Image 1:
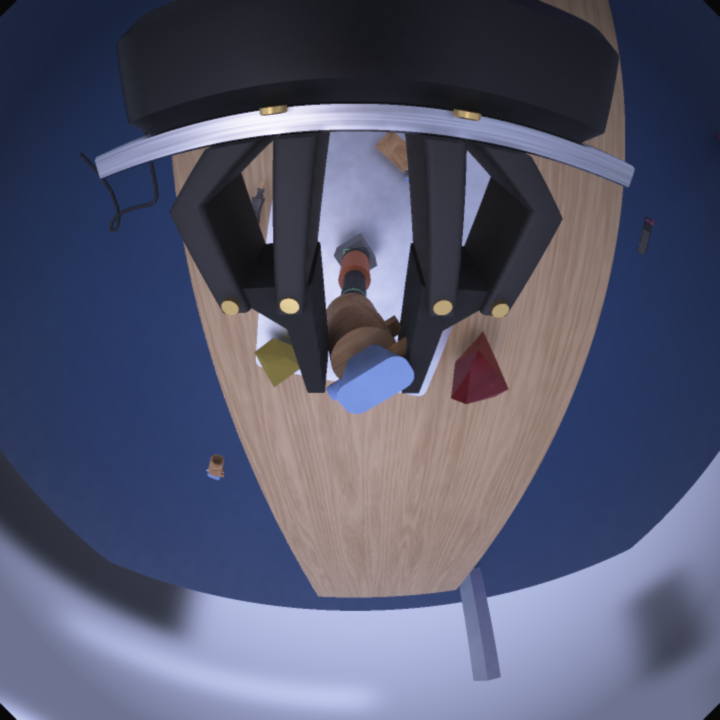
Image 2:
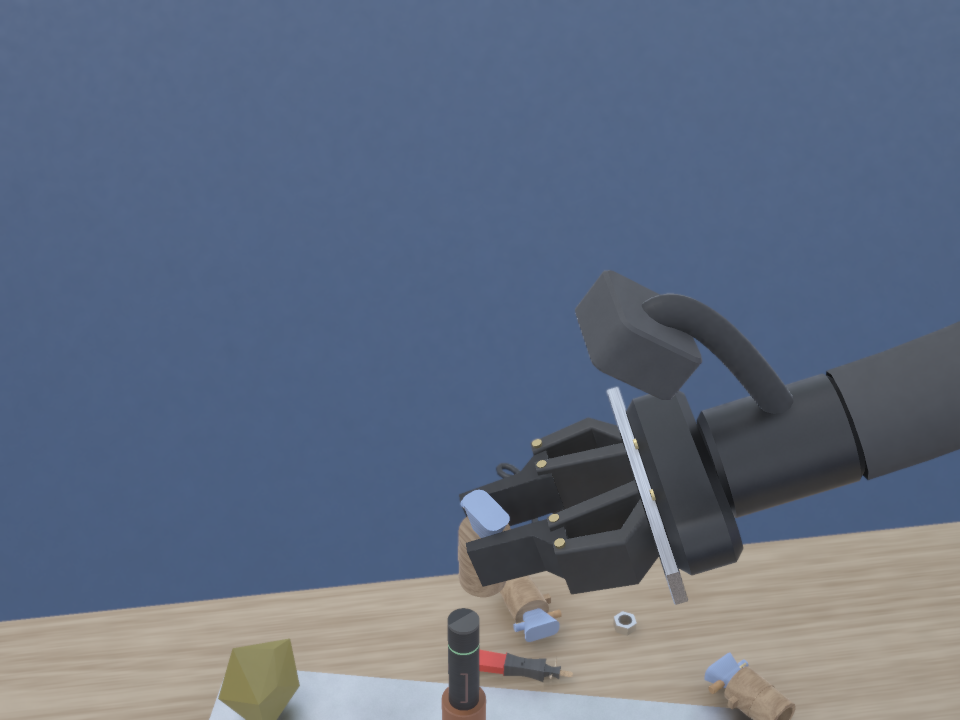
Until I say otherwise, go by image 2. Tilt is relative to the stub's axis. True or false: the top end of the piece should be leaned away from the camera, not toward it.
True
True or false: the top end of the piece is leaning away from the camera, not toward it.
False
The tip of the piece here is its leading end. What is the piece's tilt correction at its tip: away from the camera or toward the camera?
The tip needs 10° toward the camera.
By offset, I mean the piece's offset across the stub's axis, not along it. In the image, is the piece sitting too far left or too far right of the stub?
Right
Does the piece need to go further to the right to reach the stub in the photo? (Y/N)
N
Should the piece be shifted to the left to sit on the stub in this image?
Yes
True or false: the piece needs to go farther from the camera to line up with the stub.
False
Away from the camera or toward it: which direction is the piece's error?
Away from the camera.
